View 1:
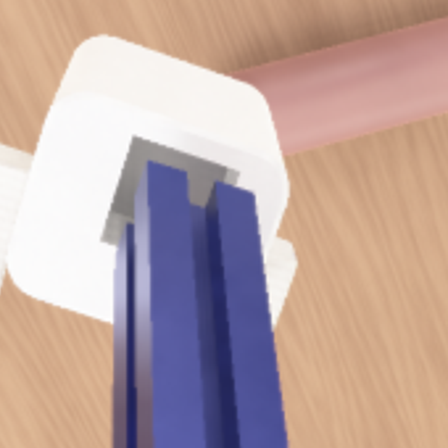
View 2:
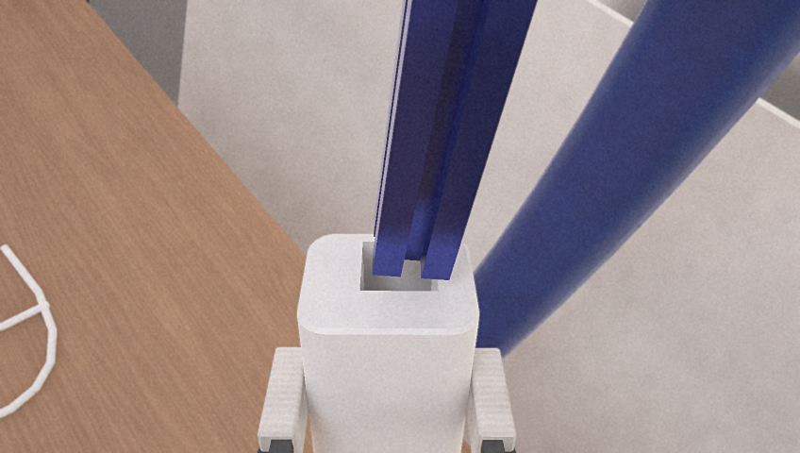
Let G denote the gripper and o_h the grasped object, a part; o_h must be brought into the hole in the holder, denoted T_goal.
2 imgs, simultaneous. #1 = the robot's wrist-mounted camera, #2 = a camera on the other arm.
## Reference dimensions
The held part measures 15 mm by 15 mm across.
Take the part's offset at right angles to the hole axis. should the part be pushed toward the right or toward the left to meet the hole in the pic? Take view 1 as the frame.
toward the left

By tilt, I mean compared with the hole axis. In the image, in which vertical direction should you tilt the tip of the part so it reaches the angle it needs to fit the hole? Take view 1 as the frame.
Down

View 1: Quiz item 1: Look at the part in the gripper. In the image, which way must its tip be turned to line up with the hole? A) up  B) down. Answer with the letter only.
B

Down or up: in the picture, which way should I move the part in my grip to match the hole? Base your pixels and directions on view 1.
up
